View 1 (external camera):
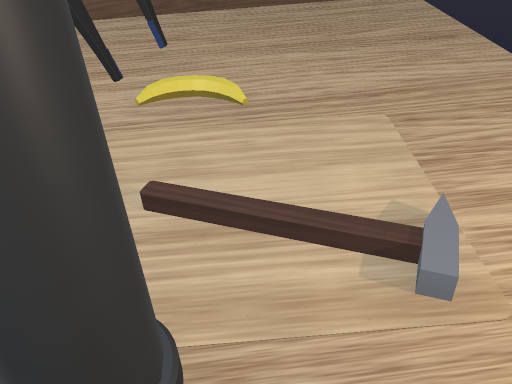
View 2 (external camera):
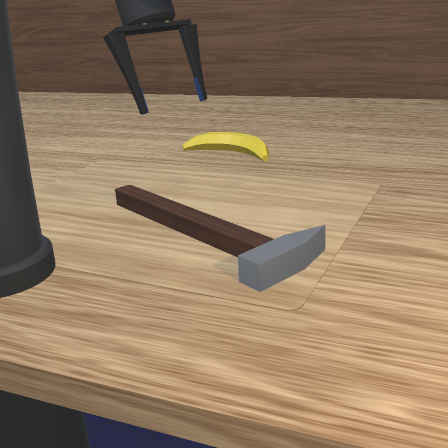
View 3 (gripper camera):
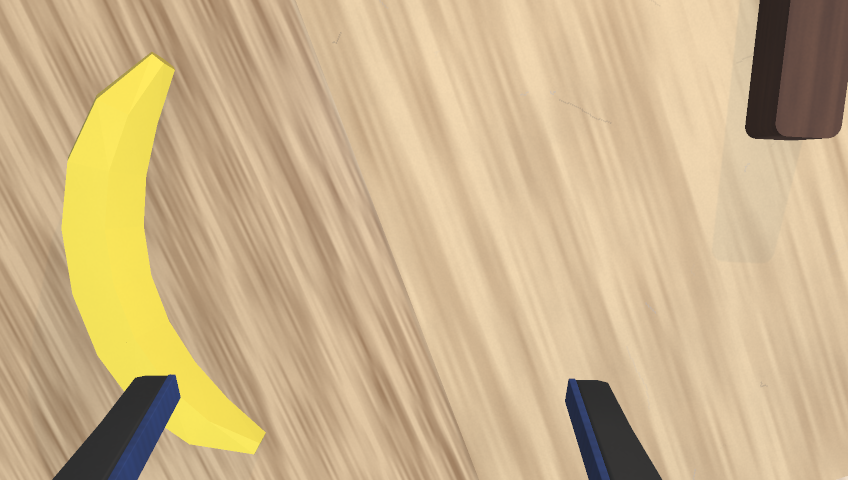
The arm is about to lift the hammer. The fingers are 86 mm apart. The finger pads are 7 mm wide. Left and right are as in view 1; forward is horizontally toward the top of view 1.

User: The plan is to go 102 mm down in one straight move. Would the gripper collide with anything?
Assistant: Yes
